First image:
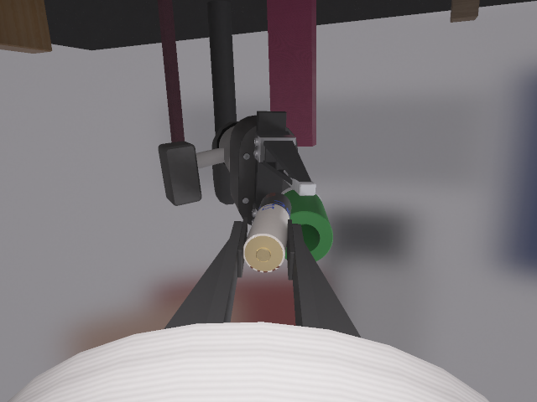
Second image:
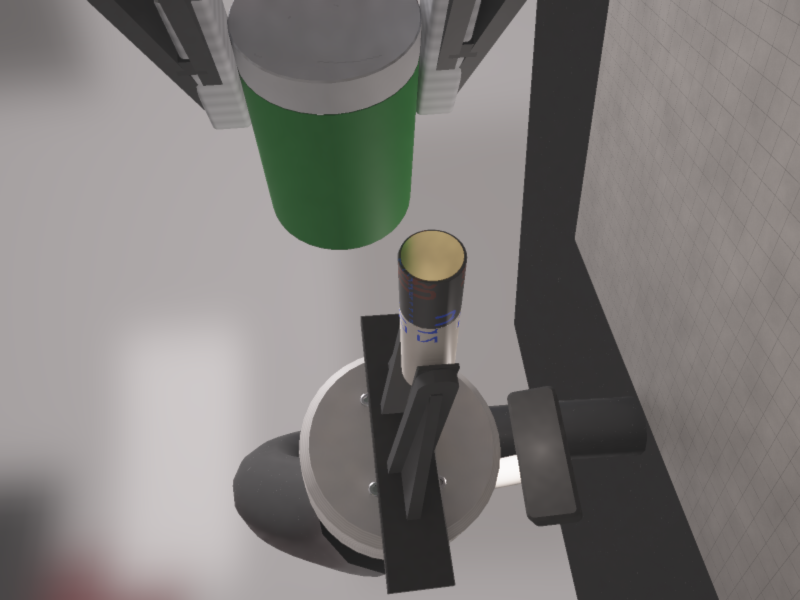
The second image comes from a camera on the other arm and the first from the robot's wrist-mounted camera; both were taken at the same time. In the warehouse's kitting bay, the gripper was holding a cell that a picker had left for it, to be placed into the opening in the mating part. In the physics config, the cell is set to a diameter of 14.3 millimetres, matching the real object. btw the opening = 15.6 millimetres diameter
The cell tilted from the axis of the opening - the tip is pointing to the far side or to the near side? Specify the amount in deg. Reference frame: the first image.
3° to the far side

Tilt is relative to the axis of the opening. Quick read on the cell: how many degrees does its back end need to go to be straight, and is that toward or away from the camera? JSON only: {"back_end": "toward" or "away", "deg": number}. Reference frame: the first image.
{"back_end": "away", "deg": 3}

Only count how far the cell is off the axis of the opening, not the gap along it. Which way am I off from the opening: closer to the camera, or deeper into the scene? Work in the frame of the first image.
Closer to the camera.

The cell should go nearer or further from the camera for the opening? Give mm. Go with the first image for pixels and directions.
Further, 19 mm.

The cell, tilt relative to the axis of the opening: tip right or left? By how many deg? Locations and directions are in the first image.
5° right
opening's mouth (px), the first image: (303, 238)
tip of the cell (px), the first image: (275, 207)
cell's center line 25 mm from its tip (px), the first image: (270, 226)
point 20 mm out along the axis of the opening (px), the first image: (307, 258)
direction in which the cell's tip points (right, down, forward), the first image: [0.10, -0.30, 0.95]
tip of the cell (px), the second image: (432, 255)
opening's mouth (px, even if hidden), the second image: (341, 193)
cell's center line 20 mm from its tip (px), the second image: (430, 308)
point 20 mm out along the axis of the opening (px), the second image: (346, 247)
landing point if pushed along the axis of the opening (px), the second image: (433, 244)
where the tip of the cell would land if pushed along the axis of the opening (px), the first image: (275, 204)
